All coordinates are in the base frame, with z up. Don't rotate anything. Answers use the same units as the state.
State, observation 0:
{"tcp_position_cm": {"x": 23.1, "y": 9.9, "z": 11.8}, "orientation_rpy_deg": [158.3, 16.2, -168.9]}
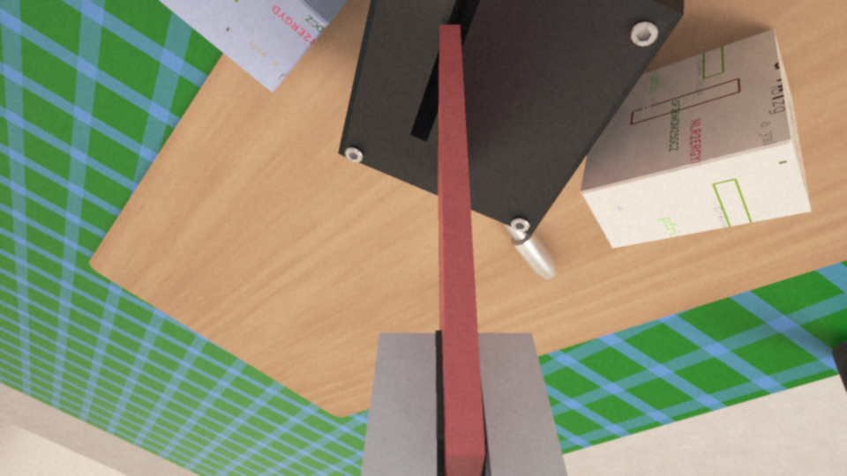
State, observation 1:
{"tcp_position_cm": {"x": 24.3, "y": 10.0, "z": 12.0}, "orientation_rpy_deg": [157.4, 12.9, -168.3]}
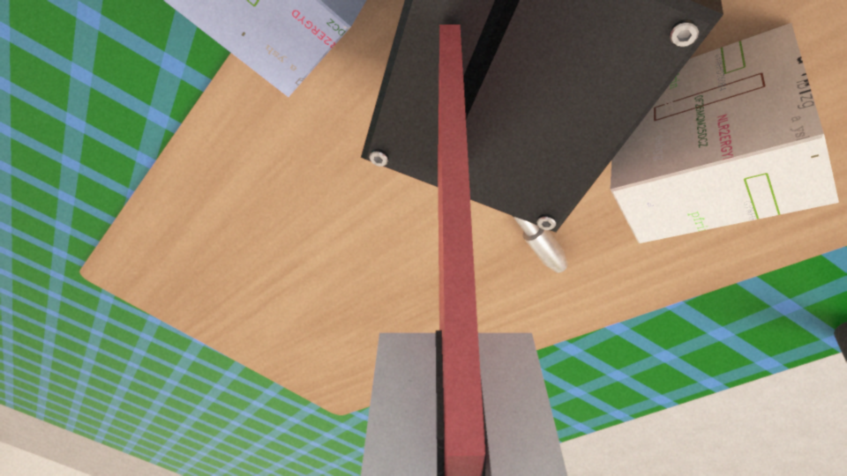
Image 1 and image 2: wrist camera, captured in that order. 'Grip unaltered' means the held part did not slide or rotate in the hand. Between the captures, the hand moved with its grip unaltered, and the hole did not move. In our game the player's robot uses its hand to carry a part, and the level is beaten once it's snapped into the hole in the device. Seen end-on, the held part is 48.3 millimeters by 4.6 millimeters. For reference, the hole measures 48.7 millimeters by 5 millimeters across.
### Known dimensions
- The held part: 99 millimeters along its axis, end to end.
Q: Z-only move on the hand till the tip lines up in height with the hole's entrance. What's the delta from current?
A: {"x": 0.0, "y": 0.0, "z": -0.2}
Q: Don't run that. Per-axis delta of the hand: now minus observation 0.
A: {"x": 1.2, "y": 0.1, "z": 0.2}
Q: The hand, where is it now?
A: {"x": 24.3, "y": 10.0, "z": 12.0}
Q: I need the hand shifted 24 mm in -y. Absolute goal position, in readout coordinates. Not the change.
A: {"x": 24.3, "y": 7.6, "z": 12.0}
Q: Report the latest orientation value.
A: [157.4, 12.9, -168.3]
